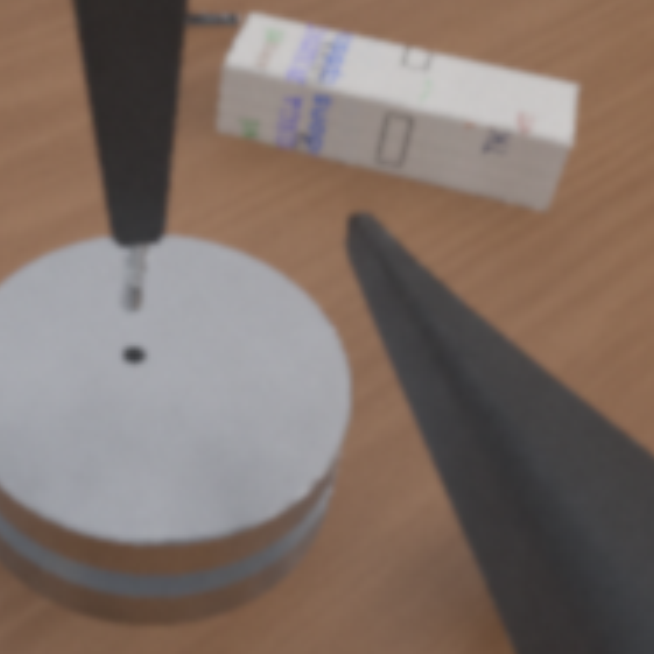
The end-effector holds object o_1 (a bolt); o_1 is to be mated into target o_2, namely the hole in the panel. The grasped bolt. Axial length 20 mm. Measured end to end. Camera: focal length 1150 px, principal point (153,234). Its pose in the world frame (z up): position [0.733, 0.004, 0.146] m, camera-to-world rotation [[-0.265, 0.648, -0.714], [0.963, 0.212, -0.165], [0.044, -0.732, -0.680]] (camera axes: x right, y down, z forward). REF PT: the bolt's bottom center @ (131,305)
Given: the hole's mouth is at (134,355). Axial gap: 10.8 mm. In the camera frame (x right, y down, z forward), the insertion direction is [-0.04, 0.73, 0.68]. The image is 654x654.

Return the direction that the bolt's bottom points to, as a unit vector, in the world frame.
[0.03, -0.04, -1.00]
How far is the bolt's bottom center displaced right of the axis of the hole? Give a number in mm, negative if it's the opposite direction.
-1
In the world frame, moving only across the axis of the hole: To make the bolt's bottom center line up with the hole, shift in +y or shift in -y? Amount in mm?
0 mm
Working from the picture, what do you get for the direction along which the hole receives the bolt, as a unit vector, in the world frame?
[0.00, 0.00, -1.00]
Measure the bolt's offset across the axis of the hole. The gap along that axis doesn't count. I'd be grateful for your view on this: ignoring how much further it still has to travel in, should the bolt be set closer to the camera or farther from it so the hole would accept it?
farther
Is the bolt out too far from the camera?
No
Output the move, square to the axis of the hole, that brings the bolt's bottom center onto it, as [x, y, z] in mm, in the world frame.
[-1.4, 0.4, 0.0]
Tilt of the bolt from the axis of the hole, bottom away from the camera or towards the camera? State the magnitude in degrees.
1.3 deg towards
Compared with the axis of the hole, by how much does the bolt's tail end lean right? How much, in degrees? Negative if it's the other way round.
2.8
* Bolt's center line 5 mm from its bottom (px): (134,277)
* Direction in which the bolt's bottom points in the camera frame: [-0.09, 0.74, 0.66]
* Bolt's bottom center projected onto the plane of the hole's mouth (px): (128,361)
